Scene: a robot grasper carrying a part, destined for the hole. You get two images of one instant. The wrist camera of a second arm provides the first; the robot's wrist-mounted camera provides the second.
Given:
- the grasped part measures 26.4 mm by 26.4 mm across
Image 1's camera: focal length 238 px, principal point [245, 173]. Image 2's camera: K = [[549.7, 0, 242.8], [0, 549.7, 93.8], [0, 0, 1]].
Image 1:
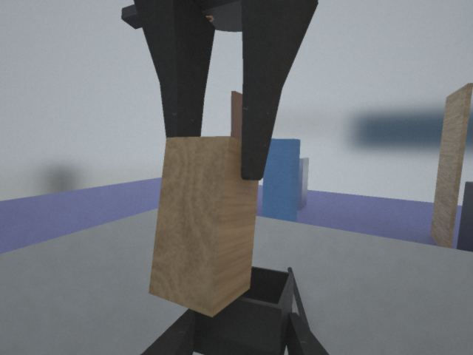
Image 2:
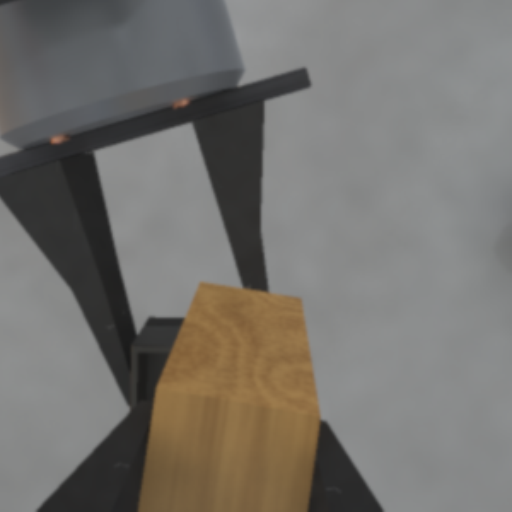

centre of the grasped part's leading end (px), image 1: [202, 290]
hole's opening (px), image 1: [249, 280]
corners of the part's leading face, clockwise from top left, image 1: [148, 293], [196, 272], [249, 288], [212, 317]
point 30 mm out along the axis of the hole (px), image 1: [252, 209]
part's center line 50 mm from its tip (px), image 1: [215, 156]
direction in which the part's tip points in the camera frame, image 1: [-0.09, 0.99, -0.07]
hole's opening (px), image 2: [194, 413]
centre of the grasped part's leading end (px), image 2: [243, 340]
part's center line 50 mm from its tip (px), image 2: [228, 466]
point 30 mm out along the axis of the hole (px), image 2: [177, 486]
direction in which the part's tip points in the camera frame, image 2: [0.05, 0.03, 1.00]
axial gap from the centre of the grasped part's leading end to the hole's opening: 1.2 mm
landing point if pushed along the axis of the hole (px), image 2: [243, 339]
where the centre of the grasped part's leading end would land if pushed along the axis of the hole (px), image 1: [202, 293]
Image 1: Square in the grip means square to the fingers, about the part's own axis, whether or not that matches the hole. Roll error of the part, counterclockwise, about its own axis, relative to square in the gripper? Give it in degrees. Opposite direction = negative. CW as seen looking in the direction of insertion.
-3
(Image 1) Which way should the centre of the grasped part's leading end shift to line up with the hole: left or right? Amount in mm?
right, 18.4 mm
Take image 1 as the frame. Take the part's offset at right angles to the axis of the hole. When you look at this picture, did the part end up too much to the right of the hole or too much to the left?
left
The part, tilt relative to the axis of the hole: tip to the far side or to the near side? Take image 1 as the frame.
near side
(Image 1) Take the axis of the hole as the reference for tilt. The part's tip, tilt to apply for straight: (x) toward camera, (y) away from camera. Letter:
y
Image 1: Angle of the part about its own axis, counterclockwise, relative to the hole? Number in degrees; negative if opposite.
-8
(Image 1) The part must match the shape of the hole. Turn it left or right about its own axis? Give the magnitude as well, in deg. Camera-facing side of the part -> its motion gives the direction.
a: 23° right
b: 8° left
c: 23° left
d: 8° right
d
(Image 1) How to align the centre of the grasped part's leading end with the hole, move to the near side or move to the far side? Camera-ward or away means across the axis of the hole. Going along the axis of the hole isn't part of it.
far side
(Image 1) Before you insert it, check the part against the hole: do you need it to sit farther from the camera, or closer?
Farther
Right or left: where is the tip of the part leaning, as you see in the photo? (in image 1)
left
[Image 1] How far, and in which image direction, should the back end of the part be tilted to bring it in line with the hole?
2° to the left
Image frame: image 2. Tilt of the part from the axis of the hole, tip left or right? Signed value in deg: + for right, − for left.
1
